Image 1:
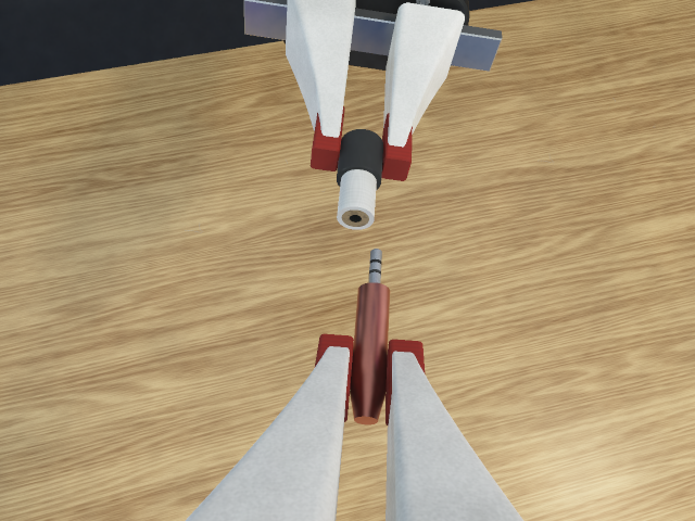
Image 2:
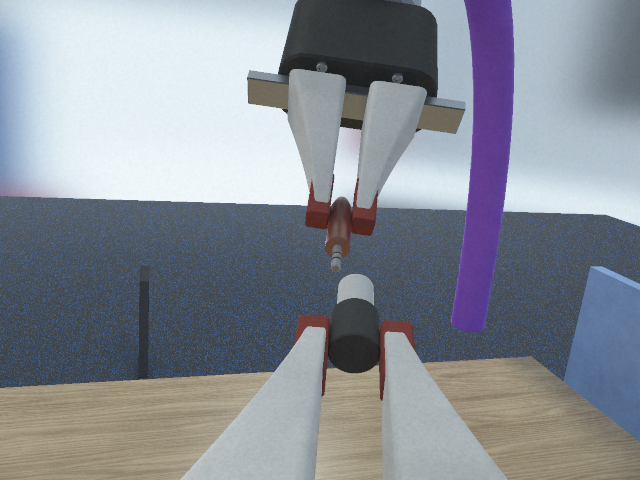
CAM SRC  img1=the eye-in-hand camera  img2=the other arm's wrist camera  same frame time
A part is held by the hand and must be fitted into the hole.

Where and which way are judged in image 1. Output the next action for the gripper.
Shift the part 7 mm left and 1 mm towards the camera. Then guide it straight in.
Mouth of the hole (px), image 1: (355, 218)
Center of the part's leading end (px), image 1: (376, 250)
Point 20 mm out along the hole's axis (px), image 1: (350, 273)
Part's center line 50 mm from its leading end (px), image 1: (366, 414)
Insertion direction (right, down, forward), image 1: [0.07, -0.82, 0.57]
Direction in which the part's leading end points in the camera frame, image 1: [0.07, -0.82, 0.57]
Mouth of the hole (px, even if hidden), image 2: (355, 288)
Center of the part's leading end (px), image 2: (335, 268)
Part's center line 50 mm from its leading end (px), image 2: (341, 204)
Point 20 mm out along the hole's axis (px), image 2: (356, 256)
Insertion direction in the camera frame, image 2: [-0.06, 0.48, -0.87]
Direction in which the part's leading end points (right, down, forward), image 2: [-0.06, 0.48, -0.87]
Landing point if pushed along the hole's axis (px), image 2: (334, 287)
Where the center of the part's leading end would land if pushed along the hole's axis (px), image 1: (378, 221)
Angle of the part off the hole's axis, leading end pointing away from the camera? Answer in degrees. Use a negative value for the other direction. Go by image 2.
0
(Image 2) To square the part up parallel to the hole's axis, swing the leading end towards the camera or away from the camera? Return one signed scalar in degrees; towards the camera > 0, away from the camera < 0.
0
